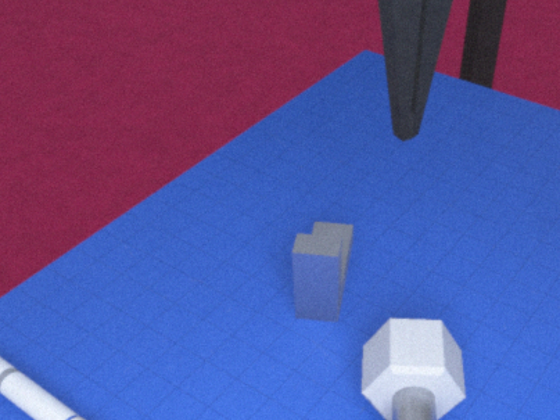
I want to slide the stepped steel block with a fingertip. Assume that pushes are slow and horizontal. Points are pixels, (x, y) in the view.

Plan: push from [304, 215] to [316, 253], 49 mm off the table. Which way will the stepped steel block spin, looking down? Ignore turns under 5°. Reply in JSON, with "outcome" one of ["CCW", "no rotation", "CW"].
{"outcome": "CCW"}
